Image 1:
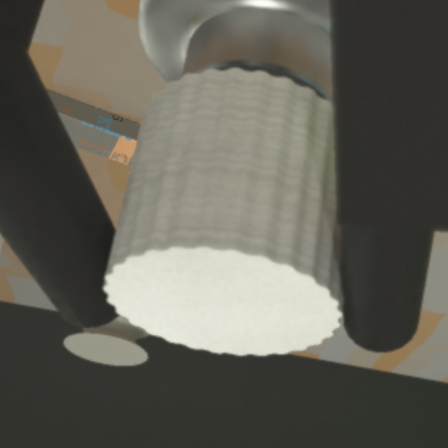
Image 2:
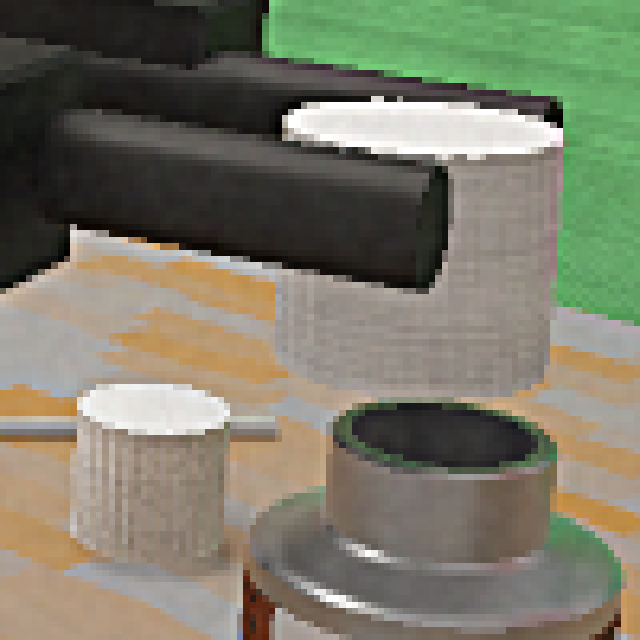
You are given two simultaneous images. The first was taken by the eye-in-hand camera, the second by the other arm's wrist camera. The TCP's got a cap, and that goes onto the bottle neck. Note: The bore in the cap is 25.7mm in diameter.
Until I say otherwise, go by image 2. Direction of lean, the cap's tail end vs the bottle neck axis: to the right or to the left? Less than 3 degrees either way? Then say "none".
none
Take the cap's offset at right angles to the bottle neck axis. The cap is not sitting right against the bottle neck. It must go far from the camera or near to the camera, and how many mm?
Near to the camera, by 1.5 mm.
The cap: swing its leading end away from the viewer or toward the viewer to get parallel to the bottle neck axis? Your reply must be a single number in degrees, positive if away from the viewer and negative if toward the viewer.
1
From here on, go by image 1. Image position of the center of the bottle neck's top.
[259, 119]
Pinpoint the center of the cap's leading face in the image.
[250, 142]
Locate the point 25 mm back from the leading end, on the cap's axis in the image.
[225, 301]
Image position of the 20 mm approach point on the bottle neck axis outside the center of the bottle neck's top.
[240, 236]
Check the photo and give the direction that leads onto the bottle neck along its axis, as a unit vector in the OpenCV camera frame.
[0.09, -0.90, 0.43]
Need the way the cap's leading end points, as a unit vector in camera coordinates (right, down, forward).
[0.08, -0.89, 0.45]
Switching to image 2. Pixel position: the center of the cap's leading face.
[409, 359]
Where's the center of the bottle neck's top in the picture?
[443, 434]
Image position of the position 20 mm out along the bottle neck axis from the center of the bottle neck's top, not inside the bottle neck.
[459, 256]
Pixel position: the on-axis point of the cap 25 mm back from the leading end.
[423, 134]
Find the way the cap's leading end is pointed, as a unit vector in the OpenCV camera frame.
[-0.03, 0.98, 0.20]
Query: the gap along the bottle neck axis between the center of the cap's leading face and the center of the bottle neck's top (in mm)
7.6 mm
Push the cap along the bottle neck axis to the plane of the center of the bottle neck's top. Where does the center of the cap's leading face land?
[403, 425]
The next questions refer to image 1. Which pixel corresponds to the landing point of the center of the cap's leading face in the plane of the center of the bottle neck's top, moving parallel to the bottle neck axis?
[257, 99]
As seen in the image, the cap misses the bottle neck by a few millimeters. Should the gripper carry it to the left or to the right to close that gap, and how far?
To the right, 0.8 mm
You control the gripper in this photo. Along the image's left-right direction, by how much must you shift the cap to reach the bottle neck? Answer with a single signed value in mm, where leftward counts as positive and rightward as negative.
-0.8 mm
